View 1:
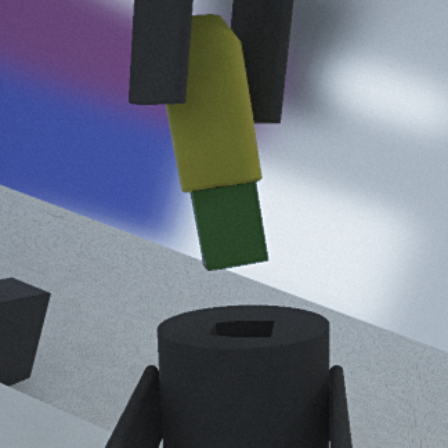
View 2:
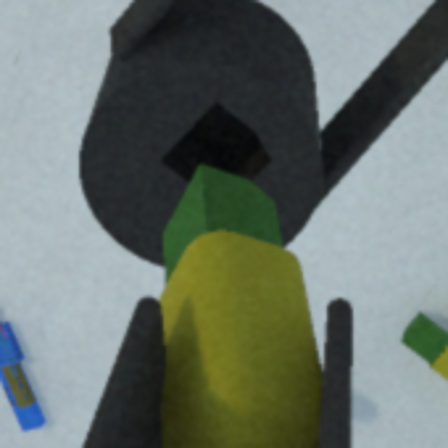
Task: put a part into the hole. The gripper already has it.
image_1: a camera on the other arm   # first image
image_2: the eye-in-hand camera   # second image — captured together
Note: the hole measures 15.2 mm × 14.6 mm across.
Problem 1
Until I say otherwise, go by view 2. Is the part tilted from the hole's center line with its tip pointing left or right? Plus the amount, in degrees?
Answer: left, 7°

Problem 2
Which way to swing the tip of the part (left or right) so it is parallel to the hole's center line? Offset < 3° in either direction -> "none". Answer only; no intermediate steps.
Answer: right
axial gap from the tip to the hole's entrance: 15.6 mm
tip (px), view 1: [234, 263]
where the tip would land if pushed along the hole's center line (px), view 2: [225, 164]
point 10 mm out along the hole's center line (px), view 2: [217, 185]

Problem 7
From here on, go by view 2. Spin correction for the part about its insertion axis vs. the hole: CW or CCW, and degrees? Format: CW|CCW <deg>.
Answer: CW 16
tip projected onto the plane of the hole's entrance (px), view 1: [236, 327]
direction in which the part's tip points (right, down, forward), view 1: [0.15, 0.98, 0.16]
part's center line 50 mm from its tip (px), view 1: [196, 41]
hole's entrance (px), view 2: [220, 156]
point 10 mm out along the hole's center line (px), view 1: [241, 287]
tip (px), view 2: [221, 211]

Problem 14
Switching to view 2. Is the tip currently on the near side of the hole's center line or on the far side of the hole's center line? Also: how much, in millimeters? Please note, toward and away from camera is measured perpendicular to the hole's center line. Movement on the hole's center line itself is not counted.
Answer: far side, 1.4 mm

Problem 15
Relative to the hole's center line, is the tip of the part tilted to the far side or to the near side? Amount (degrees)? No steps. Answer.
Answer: near side, 5°

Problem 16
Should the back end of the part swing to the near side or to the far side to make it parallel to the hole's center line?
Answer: near side

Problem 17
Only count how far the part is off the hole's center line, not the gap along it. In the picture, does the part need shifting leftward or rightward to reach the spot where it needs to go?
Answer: It needs shifting leftward.
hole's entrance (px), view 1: [242, 328]
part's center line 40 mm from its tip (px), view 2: [242, 397]
